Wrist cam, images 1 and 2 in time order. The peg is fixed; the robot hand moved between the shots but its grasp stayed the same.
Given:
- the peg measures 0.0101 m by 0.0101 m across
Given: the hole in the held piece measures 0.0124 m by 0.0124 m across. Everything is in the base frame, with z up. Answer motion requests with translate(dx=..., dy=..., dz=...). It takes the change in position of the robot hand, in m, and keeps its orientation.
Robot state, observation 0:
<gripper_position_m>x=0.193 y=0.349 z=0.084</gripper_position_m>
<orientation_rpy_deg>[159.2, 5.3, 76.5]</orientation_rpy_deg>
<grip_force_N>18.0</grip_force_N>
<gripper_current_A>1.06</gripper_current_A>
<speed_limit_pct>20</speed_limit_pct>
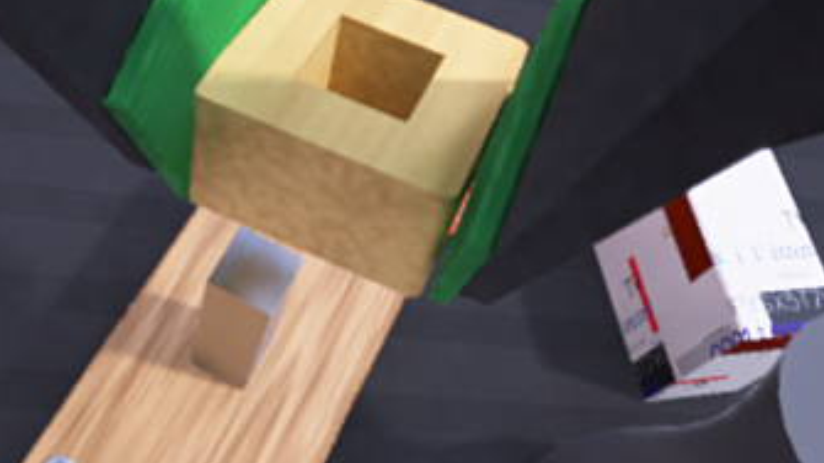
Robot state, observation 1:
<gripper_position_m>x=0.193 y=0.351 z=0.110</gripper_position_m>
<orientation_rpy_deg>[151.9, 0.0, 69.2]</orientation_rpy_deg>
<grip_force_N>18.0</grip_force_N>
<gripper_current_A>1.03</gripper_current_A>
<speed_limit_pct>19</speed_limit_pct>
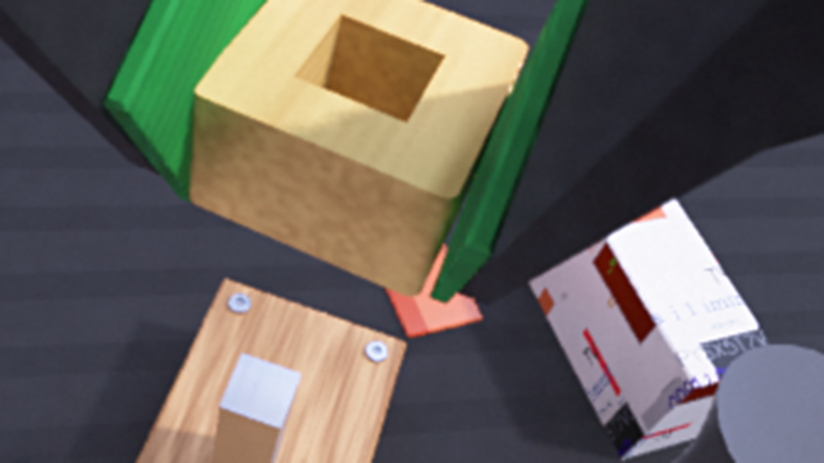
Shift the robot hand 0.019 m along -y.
translate(dx=0.000, dy=-0.019, dz=0.000)
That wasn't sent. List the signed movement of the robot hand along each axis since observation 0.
x=0.000 y=0.002 z=0.026
